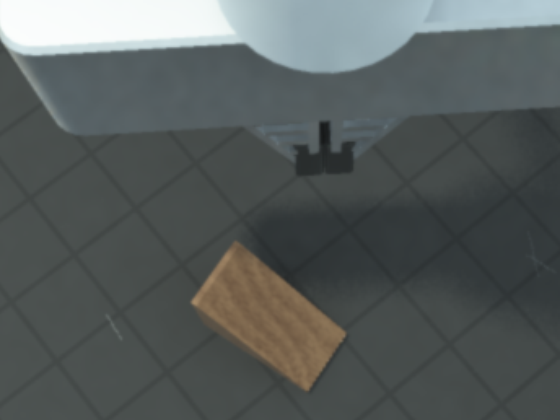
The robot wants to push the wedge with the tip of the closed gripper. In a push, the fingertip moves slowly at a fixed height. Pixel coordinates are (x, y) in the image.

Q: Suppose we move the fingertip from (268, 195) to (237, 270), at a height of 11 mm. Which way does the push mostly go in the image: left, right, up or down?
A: down

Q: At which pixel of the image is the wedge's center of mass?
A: (258, 312)

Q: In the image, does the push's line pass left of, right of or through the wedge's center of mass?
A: Left of it

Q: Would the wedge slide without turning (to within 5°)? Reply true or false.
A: false
